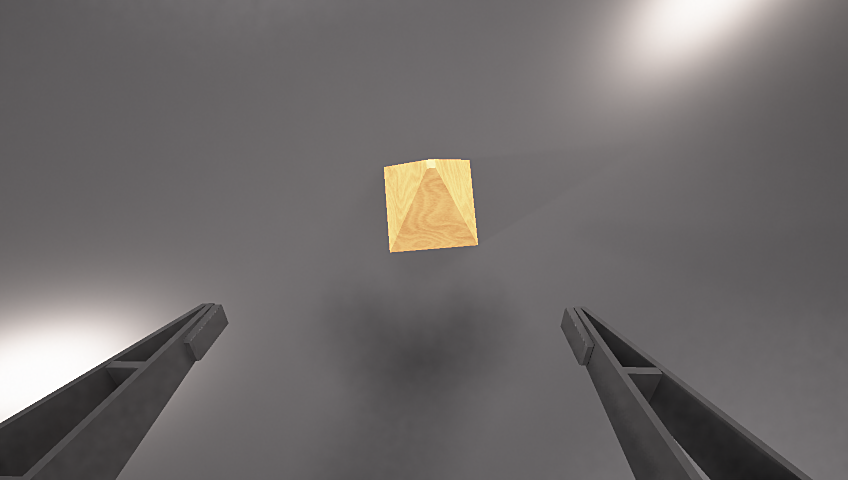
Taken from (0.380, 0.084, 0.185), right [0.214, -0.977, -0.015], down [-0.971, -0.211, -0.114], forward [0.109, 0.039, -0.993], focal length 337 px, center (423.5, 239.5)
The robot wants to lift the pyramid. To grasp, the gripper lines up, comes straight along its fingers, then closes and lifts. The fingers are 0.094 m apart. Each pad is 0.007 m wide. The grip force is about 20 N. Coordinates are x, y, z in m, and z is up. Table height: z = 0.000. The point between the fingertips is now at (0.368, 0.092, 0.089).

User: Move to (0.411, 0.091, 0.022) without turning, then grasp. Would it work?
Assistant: Yes
